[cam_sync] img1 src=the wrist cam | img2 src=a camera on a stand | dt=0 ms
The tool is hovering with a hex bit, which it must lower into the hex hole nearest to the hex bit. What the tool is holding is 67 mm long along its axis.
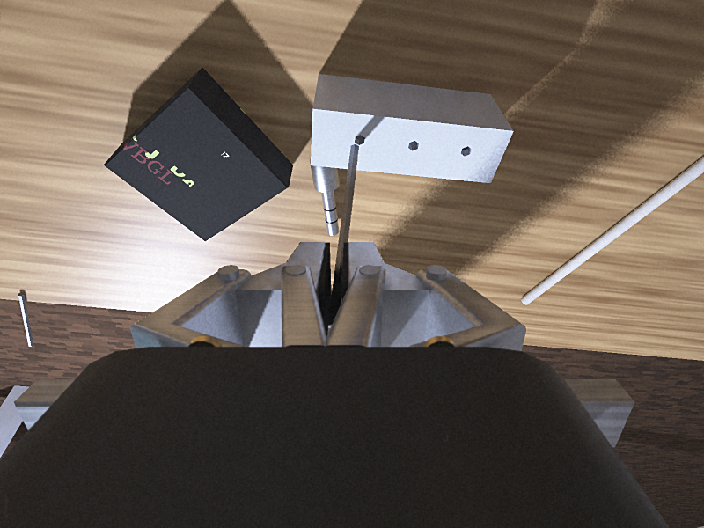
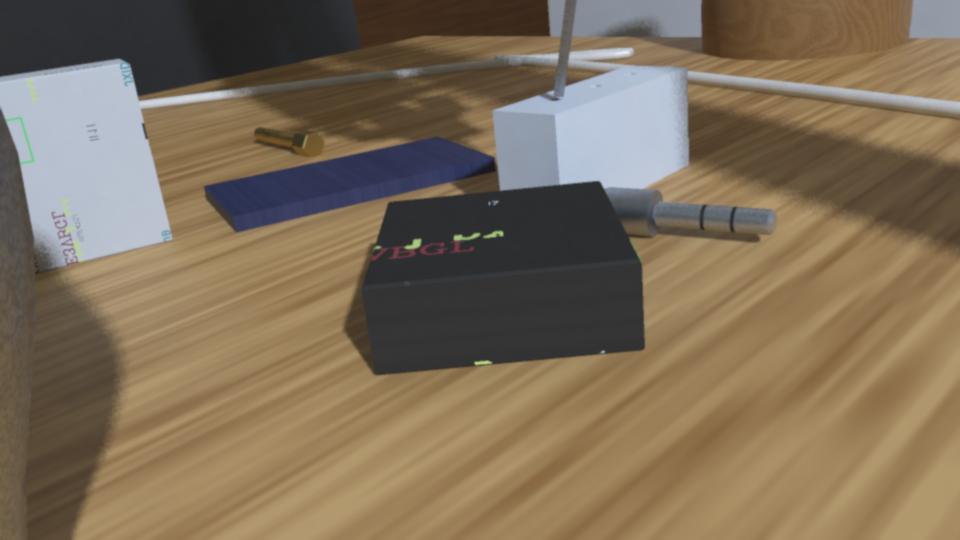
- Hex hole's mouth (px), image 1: [359, 140]
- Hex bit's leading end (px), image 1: [354, 147]
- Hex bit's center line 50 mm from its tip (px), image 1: [339, 271]
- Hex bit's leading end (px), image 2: [558, 95]
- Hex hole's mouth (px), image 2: [556, 99]
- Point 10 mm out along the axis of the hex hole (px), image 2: [553, 63]
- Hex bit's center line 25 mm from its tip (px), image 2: [570, 6]
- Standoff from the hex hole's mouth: 2 mm
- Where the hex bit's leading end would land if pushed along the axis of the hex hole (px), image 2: [559, 100]
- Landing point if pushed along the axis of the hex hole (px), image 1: [354, 144]

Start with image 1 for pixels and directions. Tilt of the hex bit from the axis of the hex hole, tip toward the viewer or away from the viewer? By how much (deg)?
Toward, 16°

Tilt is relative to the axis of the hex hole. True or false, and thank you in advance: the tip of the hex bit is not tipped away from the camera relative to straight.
True

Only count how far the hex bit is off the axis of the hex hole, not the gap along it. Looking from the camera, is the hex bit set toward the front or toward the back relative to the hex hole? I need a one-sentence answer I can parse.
It is set toward the back.

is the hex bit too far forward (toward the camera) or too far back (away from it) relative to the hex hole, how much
too far back, 2 mm

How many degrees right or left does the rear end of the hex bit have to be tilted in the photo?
6° right.

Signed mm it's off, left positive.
2 mm

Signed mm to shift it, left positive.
-2 mm
